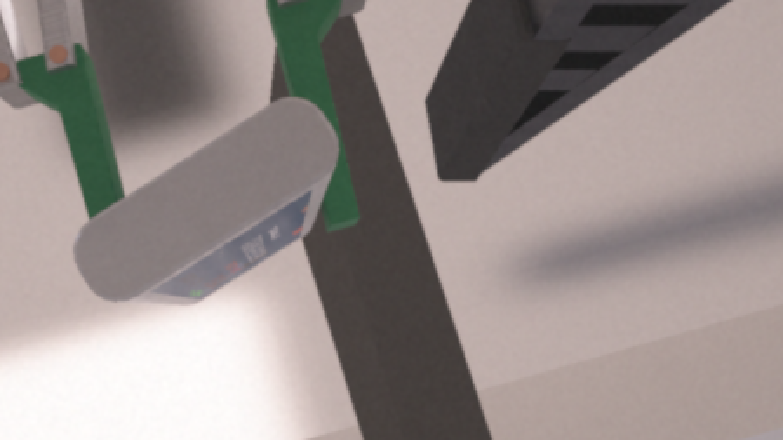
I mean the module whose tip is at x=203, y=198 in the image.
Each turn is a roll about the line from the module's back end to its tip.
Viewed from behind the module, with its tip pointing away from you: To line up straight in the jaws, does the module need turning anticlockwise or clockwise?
Anticlockwise
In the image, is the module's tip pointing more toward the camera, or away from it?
Toward
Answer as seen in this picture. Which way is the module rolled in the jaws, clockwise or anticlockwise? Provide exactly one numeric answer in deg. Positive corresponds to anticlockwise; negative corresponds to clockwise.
18
